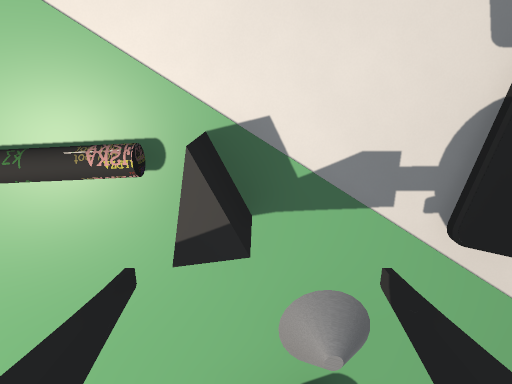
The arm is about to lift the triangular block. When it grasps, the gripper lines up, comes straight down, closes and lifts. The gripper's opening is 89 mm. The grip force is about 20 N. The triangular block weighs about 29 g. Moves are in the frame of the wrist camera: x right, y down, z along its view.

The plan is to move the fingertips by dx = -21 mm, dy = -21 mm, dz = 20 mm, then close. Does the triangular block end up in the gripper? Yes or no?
Yes

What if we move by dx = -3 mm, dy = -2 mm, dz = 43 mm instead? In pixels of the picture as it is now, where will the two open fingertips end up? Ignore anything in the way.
(162, 248) and (341, 248)

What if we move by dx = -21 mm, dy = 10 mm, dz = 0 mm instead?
(77, 303) and (322, 303)

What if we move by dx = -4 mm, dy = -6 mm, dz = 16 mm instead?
(141, 251) and (356, 251)

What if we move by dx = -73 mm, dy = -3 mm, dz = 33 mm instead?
(6, 250) and (196, 250)

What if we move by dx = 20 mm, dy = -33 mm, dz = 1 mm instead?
(190, 185) and (433, 185)

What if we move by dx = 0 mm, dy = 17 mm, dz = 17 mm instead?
(150, 305) and (365, 305)

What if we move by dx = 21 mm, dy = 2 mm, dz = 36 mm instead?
(208, 260) and (395, 260)
